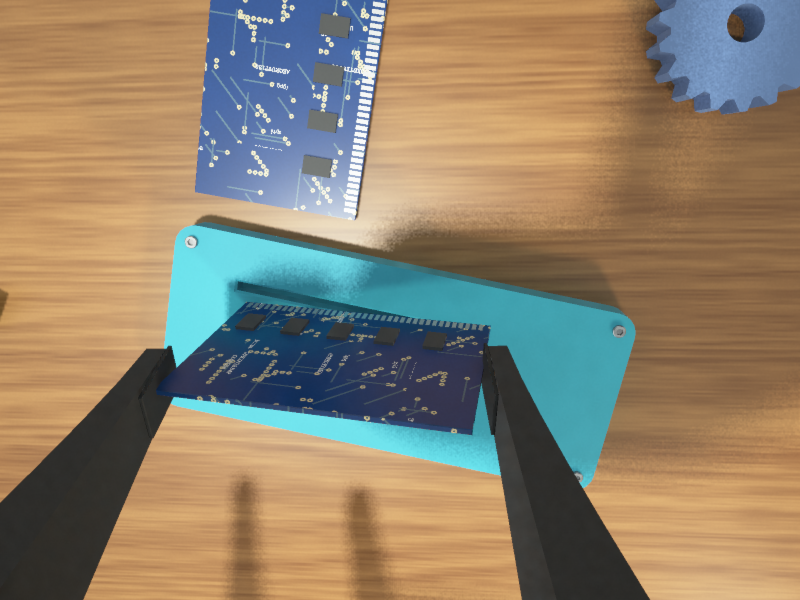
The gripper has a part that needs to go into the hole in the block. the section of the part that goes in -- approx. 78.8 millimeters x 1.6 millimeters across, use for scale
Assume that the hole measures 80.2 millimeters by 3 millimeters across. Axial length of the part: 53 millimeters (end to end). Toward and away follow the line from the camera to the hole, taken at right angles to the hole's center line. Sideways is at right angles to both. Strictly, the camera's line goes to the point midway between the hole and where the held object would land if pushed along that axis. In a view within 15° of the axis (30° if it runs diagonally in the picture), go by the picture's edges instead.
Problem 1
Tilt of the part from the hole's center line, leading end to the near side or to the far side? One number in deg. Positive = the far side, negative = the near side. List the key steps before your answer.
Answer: If it were straight, the part would be seen about 17° from end-on
It's seen about 30° from end-on
Its rear end leans 30 - 17 = 13° to the far side, so its leading end points to the near side
Answer: -13
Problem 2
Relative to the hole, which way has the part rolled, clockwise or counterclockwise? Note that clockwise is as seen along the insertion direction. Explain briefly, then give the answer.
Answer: Across its leading end, its midline runs from (252, 304) to (484, 327)
Matched to the hole, that would run from (251, 287) to (482, 343)
So it's rolled about 9° counterclockwise
Answer: counterclockwise
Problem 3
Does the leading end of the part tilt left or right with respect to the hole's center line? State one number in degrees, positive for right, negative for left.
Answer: 1
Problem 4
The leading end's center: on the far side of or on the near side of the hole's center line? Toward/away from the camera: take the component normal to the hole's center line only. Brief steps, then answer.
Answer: Leading end at (364, 315), hole at (357, 311)
Gap along the axis ≈ 4.9 mm
Pushed straight in, it lands at (367, 311)
Its miss has a component of 4.6 px to the near side
Scale that way ≈ 2.98 px/mm
Offset = 4.6 / 2.98 = 1.5 mm
Answer: near side
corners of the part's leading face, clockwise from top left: (252, 301), (485, 324), (484, 329), (252, 306)
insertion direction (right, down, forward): [0.07, -0.23, 0.97]
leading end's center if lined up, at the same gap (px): (355, 315)
